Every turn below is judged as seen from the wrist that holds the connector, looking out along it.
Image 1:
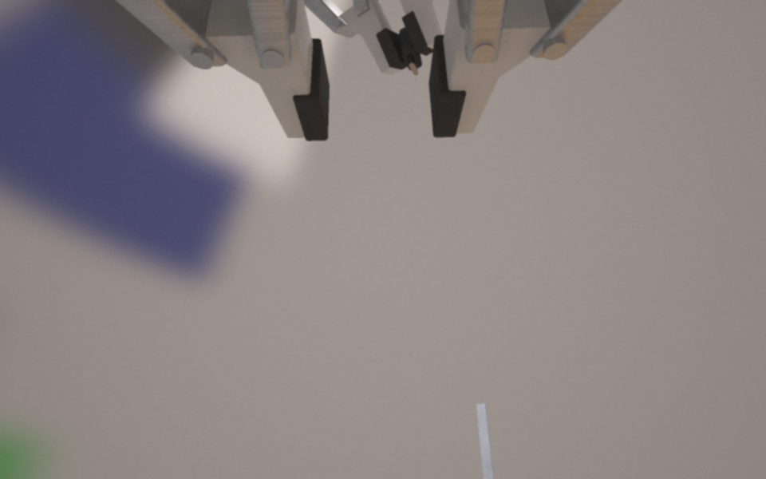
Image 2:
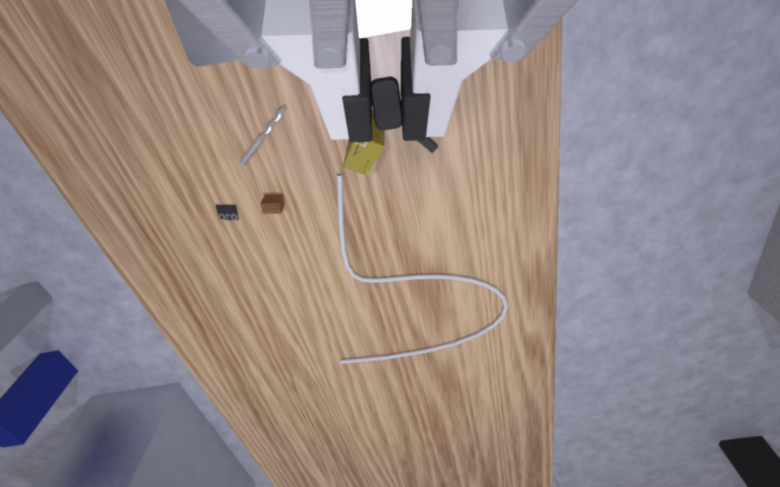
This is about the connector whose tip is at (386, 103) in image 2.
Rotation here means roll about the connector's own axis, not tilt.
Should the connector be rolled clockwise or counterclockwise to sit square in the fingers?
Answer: Clockwise

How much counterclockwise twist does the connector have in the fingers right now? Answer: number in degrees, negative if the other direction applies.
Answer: 6
